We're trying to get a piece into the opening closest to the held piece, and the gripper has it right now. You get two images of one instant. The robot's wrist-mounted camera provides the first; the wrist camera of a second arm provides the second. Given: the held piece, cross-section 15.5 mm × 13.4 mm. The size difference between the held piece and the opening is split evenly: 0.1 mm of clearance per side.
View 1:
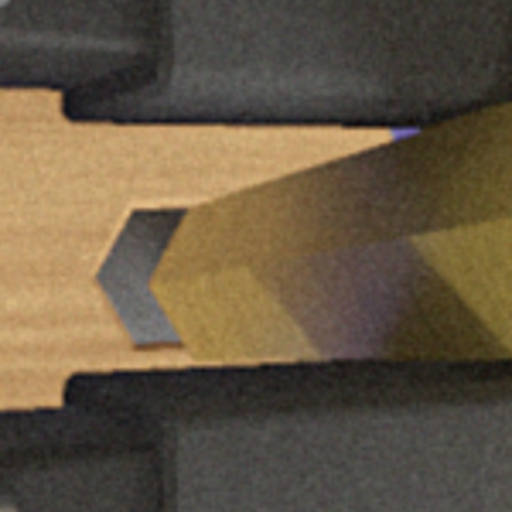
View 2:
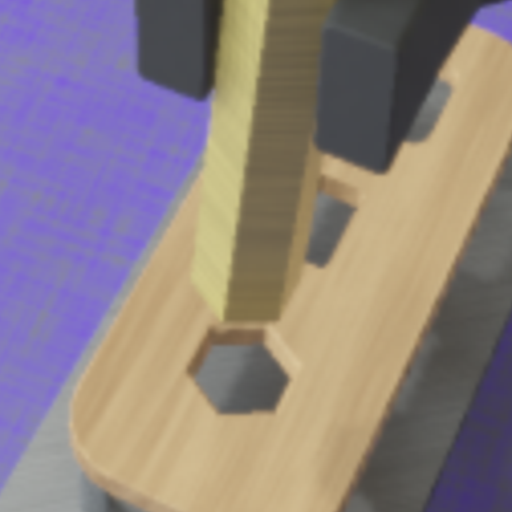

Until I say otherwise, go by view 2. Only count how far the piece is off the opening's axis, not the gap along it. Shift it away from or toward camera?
Toward
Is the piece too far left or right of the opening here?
left
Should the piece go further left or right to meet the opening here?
right
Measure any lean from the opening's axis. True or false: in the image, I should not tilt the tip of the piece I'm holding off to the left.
True
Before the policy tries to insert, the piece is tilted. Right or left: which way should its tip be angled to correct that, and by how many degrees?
Right, 2.5 degrees
